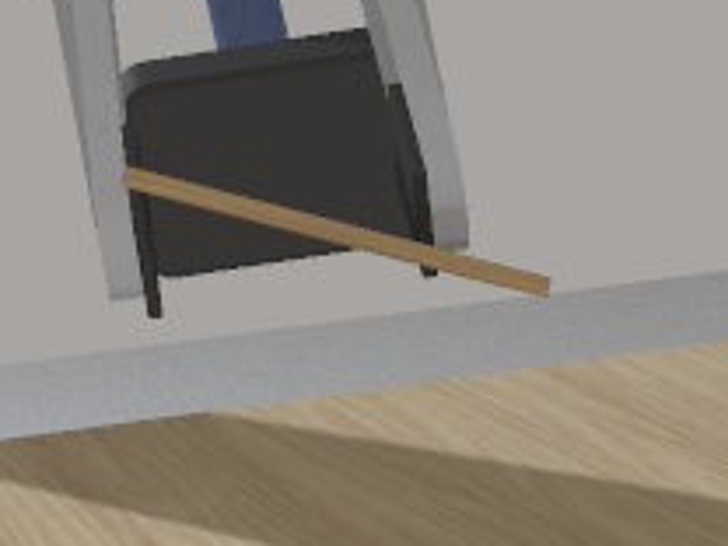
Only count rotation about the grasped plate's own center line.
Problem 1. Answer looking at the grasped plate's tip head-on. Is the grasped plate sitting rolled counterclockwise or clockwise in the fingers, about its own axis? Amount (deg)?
Clockwise, 23.4 deg
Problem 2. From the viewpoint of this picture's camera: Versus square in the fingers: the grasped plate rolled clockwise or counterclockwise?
Clockwise
